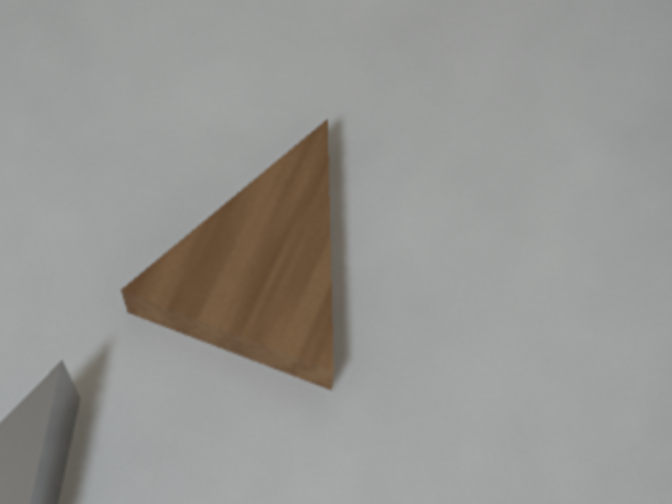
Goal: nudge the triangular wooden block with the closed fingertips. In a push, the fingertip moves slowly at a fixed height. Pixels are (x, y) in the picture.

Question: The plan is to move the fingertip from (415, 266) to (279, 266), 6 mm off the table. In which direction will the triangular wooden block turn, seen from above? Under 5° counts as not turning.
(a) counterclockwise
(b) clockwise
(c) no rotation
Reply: c

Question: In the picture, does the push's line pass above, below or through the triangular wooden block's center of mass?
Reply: Through it

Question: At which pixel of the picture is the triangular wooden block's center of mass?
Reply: (262, 266)

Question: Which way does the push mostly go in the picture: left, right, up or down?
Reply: left
